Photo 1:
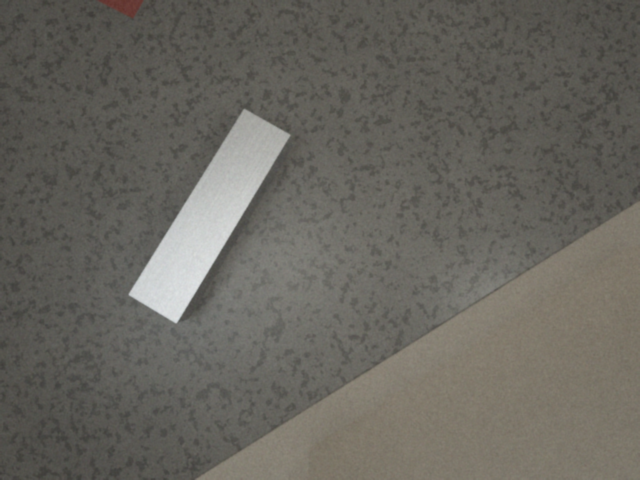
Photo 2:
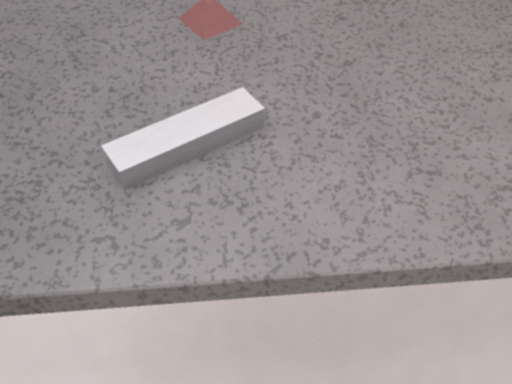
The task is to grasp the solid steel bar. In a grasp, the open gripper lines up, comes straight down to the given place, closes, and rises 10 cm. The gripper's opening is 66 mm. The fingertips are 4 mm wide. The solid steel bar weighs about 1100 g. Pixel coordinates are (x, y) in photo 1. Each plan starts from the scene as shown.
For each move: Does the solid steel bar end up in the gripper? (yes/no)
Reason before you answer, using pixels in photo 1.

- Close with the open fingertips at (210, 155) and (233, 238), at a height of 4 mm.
Way in: a finger hits the solid steel bar at (229, 235).
Answer: no

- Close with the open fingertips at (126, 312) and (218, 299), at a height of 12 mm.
Way in: clear.
The fingers overlap it by 13 mm from their tips.
They meet a corner or a slope.
That's too steep for friction to hold.
Answer: no

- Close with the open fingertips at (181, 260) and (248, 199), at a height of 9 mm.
Way in: a finger hits the solid steel bar at (170, 257).
Answer: no
